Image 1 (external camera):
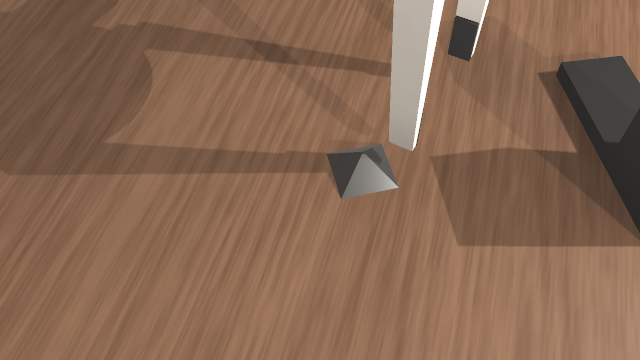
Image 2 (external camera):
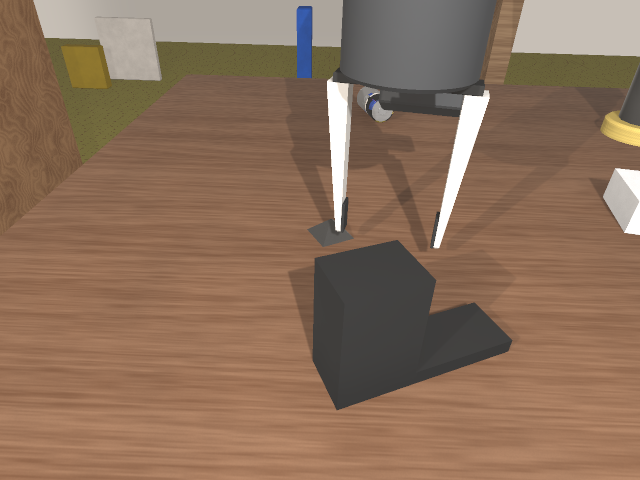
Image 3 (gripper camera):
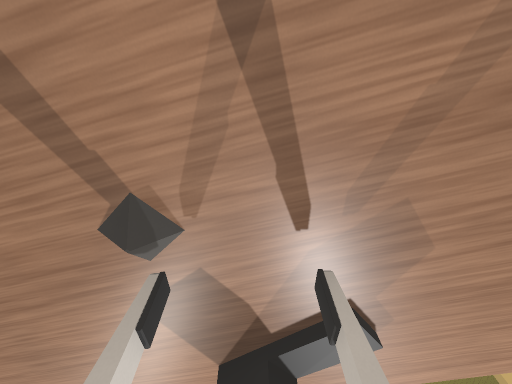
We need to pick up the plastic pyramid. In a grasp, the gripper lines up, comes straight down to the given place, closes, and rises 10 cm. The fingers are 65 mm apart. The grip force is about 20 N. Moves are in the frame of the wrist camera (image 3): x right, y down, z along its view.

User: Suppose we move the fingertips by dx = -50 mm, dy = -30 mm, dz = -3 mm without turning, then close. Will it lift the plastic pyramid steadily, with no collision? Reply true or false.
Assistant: false
